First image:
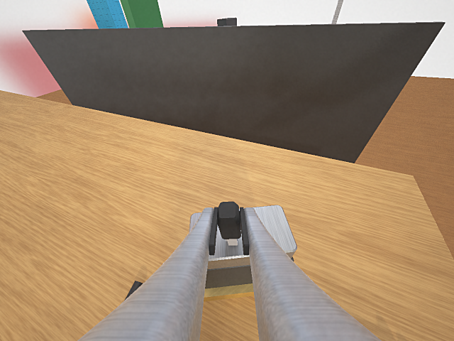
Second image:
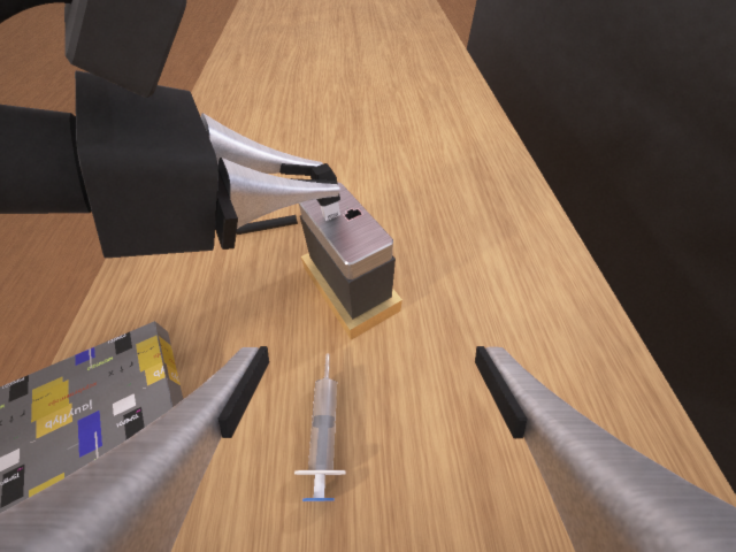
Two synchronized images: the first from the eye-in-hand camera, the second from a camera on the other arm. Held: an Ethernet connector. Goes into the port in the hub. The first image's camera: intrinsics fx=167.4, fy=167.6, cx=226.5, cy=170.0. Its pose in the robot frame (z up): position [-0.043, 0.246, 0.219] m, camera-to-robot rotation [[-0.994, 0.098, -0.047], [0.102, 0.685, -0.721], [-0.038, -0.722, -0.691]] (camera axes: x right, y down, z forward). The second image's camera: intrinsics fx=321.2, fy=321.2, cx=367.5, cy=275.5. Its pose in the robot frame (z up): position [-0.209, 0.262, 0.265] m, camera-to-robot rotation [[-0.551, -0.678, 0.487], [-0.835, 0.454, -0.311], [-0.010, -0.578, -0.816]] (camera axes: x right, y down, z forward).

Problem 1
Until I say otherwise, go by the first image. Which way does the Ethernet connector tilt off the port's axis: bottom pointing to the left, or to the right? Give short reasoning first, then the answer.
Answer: Bottom at (233, 237)
30 mm back along its center line: (229, 217)
If it were straight, that would be at (232, 215)
The difference has a component of 3.4 px to the left
At about 1.62 px/mm, that's 3.4 / 1.62 = 2.1 mm
Its upper end leans asin(2.1 / 30) = 4° that way, so its bottom points to the right
Final answer: right

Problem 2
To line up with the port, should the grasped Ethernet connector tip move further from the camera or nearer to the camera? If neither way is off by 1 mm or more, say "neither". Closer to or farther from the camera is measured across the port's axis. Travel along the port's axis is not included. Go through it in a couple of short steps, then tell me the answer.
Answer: The first image: bottom at (233, 237), port at (238, 220)
The second image: bottom at (331, 215), port at (353, 214)
Let g be the gap along the axis, d the offset away from the first image's camera, and s the offset to the right in the first image
s ≈ -4.5 mm
In the first image it looks -12.5 mm out along the axis: 0.5 g + 0.87 d + 0.03 s = -12.5
In the second image it looks 0.2 mm out along the axis: 0.72 g + 0.25 d - 0.64 s = 0.2
Solving: g = 1.5 mm, d = -15.1 mm
Final answer: further
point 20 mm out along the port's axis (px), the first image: (239, 205)
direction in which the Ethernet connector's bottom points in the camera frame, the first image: [0.11, 0.69, 0.71]
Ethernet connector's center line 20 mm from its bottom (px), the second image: (326, 193)
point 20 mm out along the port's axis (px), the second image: (351, 193)
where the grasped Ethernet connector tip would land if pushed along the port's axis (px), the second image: (331, 217)
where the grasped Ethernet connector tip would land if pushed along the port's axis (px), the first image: (233, 238)

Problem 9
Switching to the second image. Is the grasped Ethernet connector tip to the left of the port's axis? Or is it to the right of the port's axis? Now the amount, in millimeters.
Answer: 15.9 mm left

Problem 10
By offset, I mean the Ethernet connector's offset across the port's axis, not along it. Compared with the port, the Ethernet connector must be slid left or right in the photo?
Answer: Right
